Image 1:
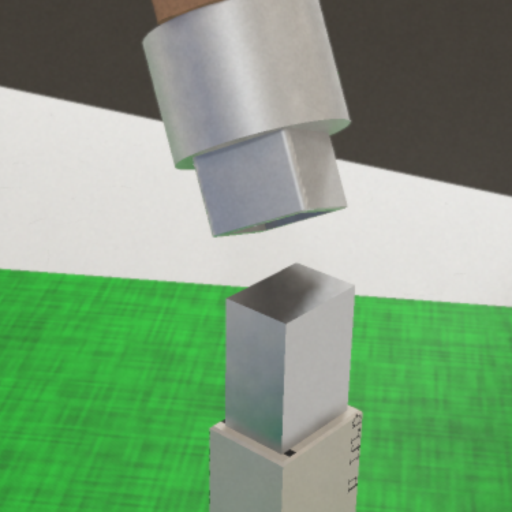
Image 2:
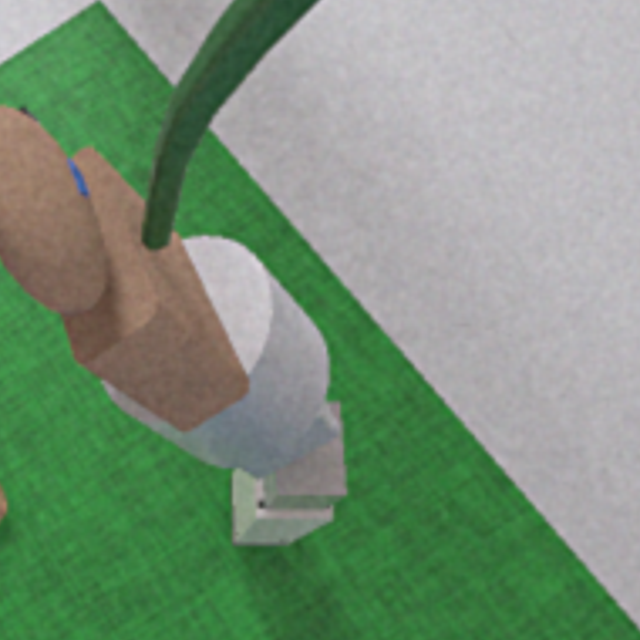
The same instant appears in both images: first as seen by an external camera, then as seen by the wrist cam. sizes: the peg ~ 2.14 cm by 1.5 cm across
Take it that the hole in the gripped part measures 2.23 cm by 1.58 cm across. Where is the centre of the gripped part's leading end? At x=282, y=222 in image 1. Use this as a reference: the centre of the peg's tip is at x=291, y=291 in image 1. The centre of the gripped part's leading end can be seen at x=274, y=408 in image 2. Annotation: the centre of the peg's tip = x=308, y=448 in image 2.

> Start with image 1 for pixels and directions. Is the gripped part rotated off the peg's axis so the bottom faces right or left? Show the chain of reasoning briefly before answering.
Bottom at x=282, y=222
30 mm back along its center line: x=244, y=76
If it were straight, that would be at x=287, y=75
The difference has a component of 44.0 px left
At about 5.18 px/mm, that's 44.0 / 5.18 = 8.5 mm
Its tail end leans asin(8.5 / 30) = 16° that way, so its bottom points right
So: right
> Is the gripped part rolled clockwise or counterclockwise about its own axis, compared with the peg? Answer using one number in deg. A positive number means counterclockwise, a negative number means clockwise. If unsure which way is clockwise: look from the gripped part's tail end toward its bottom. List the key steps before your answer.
Across its bottom, its midline runs from x=236, y=235 to x=330, y=208
Matched to the peg, that would run from x=247, y=233 to x=320, y=210
So it's rolled about 23° counterclockwise
So: 23
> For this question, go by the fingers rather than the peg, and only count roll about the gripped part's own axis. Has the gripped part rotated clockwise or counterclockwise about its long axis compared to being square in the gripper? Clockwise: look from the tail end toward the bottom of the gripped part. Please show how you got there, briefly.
Across its bottom, its midline runs from x=236, y=235 to x=330, y=208
Square in the fingers, that would run from x=242, y=234 to x=324, y=209
So it's rolled about 15° counterclockwise
So: counterclockwise
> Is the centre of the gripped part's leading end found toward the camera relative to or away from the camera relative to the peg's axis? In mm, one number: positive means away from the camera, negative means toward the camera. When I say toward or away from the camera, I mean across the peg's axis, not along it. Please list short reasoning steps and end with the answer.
Image 1: bottom at x=282, y=222, peg at x=291, y=291
Image 2: bottom at x=274, y=408, peg at x=308, y=448
Let g be the gap along the axis, d the offset away from image 1's camera, and s the offset to the right in image 1
s ≈ -2.2 mm
In image 1 it looks 13.8 mm out along the axis: 0.89 g + 0.46 d = 13.8
In image 2 it looks -10.9 mm across the axis (right is positive): -0.98 d + 0.2 s = -10.9
Solving: g = 10.0 mm, d = 10.7 mm
So: 10.7
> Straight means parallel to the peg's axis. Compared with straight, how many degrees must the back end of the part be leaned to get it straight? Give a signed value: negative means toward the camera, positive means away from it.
-28°
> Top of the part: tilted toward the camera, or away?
Away
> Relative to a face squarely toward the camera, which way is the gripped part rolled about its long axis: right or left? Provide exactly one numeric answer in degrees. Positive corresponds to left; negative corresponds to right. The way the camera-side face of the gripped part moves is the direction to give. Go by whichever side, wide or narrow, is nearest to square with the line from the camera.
19
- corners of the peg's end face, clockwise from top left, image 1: x=226, y=298, x=296, y=262, x=355, y=285, x=286, y=324
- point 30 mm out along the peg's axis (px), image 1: x=296, y=146
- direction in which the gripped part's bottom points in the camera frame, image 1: [0.25, 0.97, -0.01]
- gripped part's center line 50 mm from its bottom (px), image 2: x=150, y=302
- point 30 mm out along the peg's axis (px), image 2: x=333, y=417
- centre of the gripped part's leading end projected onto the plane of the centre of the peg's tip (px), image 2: x=269, y=419
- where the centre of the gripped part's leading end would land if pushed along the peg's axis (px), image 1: x=281, y=267
